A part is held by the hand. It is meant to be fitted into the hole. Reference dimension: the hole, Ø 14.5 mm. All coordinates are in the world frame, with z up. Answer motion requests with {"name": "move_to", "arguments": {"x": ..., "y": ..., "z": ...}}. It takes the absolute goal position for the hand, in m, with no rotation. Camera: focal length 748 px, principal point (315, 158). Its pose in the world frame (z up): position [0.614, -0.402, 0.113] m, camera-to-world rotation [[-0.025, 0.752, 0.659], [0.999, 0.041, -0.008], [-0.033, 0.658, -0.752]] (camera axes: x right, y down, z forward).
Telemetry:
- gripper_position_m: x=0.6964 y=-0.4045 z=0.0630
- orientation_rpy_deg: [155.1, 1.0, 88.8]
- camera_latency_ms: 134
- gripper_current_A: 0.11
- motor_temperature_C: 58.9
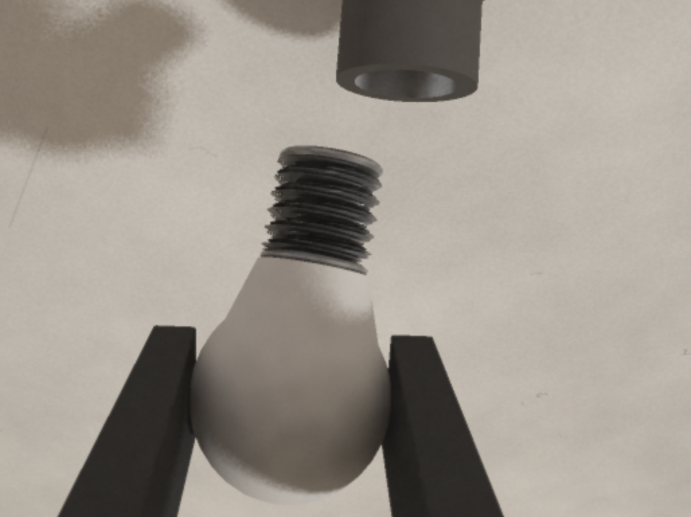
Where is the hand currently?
x=0.6964 y=-0.4045 z=0.0630

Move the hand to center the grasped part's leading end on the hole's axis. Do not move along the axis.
{"name": "move_to", "arguments": {"x": 0.7021, "y": -0.3950, "z": 0.0589}}

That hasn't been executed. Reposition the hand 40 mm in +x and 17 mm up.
{"name": "move_to", "arguments": {"x": 0.7364, "y": -0.4045, "z": 0.0800}}
